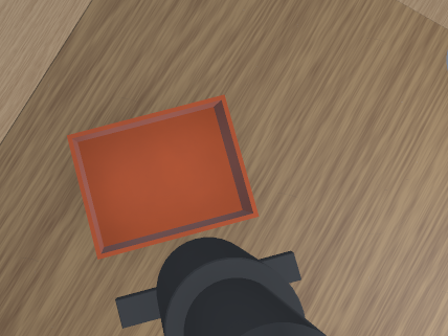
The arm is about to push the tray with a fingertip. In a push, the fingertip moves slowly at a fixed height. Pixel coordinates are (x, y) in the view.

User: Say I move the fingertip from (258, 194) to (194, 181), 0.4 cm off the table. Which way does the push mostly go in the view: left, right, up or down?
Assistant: left

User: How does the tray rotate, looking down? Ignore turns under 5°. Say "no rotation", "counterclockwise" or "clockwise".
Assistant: no rotation
